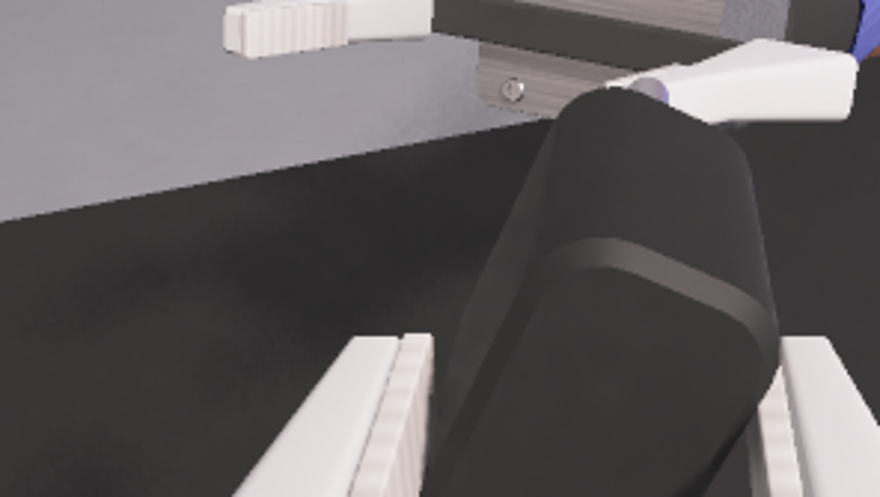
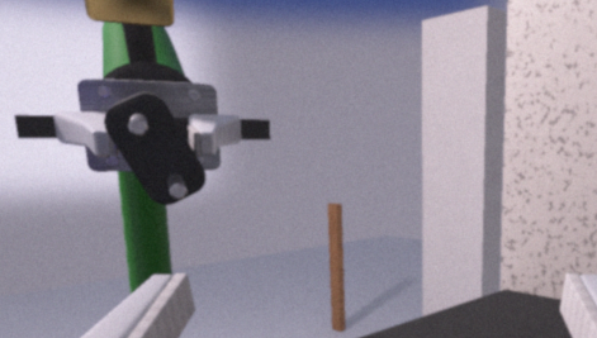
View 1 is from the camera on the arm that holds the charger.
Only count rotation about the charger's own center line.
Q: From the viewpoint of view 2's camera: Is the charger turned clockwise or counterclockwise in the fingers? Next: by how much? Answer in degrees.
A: Counterclockwise, 26 degrees
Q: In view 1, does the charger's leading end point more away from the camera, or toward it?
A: Away
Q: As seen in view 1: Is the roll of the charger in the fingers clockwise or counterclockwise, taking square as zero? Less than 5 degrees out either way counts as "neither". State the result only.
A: Clockwise
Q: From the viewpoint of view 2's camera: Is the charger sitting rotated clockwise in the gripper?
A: No
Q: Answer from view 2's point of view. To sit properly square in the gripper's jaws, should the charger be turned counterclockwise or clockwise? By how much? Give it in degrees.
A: Clockwise, 26 degrees
